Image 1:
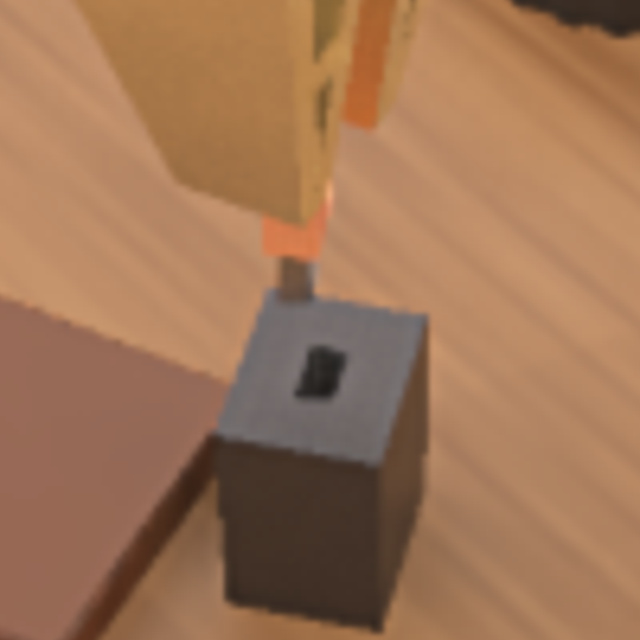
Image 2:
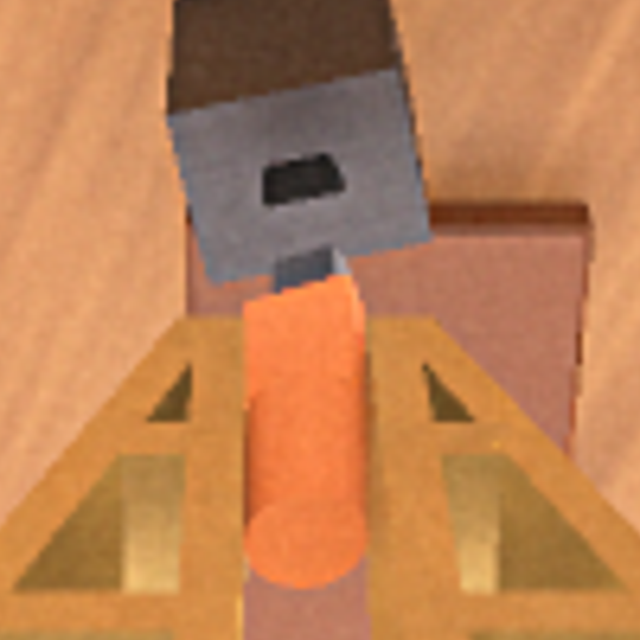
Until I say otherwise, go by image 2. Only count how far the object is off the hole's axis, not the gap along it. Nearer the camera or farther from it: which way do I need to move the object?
Nearer the camera.
